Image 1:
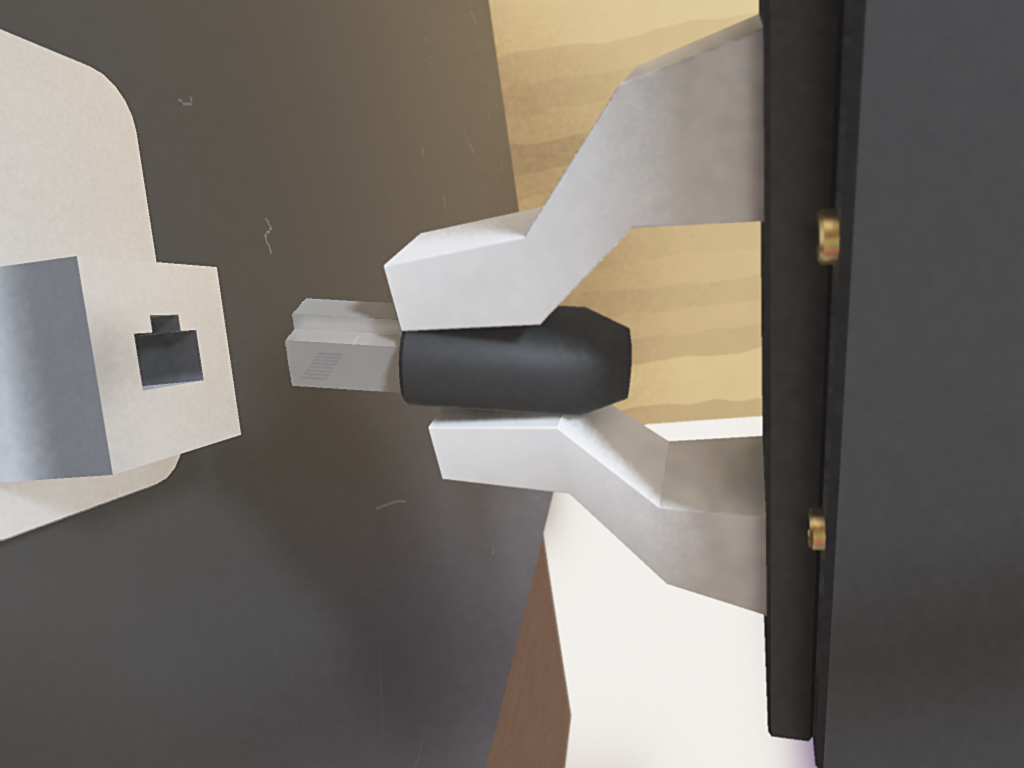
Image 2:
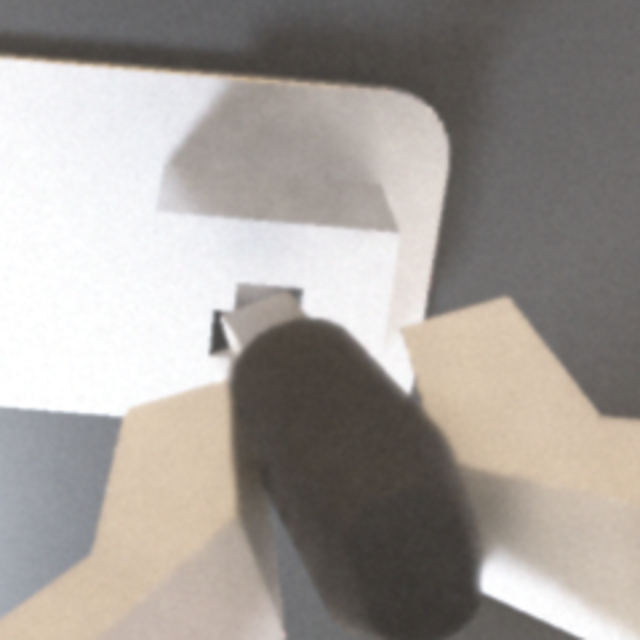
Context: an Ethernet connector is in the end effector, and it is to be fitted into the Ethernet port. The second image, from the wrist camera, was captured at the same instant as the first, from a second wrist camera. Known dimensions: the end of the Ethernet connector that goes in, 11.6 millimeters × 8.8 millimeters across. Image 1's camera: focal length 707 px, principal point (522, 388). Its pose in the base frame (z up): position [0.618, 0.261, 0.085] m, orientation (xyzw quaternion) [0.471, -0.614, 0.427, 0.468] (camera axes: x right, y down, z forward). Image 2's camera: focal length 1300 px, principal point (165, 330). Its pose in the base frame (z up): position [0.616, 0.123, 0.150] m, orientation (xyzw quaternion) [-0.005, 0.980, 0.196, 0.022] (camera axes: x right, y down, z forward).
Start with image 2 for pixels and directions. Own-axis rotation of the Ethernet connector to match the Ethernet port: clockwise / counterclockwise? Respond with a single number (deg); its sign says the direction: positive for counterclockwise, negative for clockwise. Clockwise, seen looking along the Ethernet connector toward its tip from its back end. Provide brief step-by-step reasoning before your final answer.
Across its tip, its midline runs from (228, 374) to (316, 342)
Matched to the Ethernet port, that would run from (226, 356) to (318, 359)
So it's rolled about 23° counterclockwise
=> -23

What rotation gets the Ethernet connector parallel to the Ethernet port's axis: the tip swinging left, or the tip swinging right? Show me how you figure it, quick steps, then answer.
Tip at (272, 358)
30 mm back along its center line: (357, 483)
If it were straight, that would be at (285, 525)
The difference has a component of 74.3 px right
At about 13.91 px/mm, that's 74.3 / 13.91 = 5.3 mm
Its back end leans asin(5.3 / 30) = 10° that way, so its tip points left
=> Right

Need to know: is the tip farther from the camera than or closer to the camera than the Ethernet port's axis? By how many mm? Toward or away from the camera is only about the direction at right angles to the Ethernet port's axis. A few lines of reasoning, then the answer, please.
Image 2: tip at (272, 358), Ethernet port at (264, 338)
Image 1: tip at (303, 343), Ethernet port at (171, 358)
Let g be the gap along the axis, d the offset away from image 2's camera, and s the offset to the right in image 2
s ≈ 0.7 mm
In image 2 it looks 2.0 mm out along the axis: 0.39 g + 0.92 d - 0.01 s = 2.0
In image 1 it looks 16.2 mm out along the axis: 0.79 g - 0.6 d + 0.11 s = 16.2
Solving: g = 16.7 mm, d = -4.9 mm
=> Closer, 4.9 mm

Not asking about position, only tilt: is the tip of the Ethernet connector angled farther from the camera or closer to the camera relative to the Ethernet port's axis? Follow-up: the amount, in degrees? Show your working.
Tip at (272, 358)
30 mm back along its center line: (357, 483)
If it were straight, that would be at (285, 525)
The difference has a component of 33.6 px closer to the camera
At about 12.05 px/mm, that's 33.6 / 12.05 = 2.8 mm
Its back end leans asin(2.8 / 30) = 5° that way, so its tip points farther from the camera
=> Farther, 5°

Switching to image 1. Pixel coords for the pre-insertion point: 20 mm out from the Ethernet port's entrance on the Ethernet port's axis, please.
(309, 344)

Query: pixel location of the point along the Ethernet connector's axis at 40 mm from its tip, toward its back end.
(600, 361)

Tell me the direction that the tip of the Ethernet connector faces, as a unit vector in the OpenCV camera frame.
[-1.00, -0.06, 0.06]

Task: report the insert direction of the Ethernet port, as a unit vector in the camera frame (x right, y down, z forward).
[-0.98, 0.08, 0.20]

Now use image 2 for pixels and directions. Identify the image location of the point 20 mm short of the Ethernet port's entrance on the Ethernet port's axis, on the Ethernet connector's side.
(269, 421)

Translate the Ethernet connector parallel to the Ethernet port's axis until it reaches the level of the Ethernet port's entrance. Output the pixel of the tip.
(267, 294)

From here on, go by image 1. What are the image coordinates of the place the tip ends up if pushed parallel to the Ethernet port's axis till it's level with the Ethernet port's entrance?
(194, 354)

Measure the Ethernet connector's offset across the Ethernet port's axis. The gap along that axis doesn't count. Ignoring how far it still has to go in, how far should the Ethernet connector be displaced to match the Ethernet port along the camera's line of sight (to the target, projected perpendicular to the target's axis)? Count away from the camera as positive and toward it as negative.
-5.0 mm

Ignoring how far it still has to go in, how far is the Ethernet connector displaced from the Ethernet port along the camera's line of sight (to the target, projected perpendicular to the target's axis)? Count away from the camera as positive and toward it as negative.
+5.0 mm

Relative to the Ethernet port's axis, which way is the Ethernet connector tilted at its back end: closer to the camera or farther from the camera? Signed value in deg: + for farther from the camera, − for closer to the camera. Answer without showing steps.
+7

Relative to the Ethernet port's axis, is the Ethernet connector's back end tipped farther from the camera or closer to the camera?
Farther
